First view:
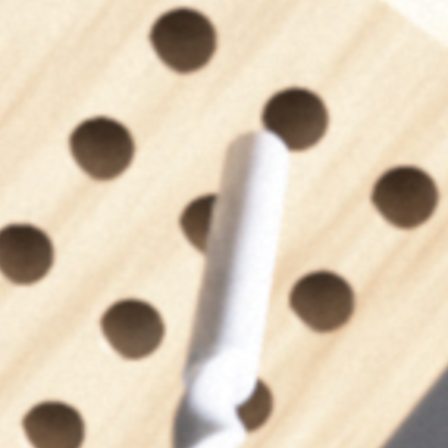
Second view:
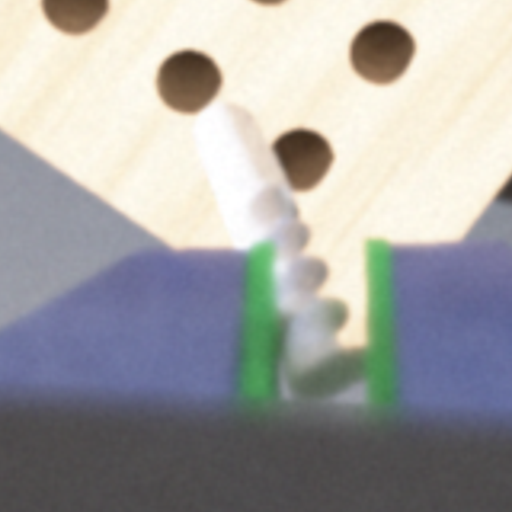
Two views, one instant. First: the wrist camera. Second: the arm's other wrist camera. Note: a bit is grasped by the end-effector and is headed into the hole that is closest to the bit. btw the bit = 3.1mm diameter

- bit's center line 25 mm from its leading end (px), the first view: (215, 389)
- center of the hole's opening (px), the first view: (294, 119)
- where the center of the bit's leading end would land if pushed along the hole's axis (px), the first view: (251, 112)
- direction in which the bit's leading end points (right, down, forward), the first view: [0.10, -0.47, 0.88]
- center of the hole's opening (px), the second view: (189, 82)

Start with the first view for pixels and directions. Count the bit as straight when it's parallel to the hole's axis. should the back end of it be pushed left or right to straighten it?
right

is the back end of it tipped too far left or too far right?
left
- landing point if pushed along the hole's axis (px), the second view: (232, 89)

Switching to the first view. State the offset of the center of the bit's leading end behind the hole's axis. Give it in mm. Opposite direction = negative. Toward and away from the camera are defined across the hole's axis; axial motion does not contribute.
-0.7

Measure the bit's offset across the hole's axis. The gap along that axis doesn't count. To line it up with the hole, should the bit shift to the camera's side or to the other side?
the other side
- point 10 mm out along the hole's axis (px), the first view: (302, 175)
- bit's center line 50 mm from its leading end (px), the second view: (322, 350)
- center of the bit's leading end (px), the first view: (256, 156)

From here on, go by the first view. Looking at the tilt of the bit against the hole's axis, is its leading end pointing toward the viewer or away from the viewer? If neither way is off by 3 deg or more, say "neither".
toward

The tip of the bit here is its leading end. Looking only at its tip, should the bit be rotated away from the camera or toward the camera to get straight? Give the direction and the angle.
Away from the camera, 6°
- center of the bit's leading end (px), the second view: (227, 131)

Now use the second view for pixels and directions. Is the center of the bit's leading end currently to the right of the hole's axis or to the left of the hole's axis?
right

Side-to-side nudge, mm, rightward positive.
-2.3 mm
